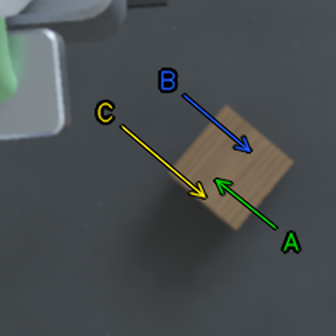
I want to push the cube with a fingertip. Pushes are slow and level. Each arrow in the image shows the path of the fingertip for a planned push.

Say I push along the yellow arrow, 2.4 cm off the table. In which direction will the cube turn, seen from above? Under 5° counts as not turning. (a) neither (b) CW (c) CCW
c
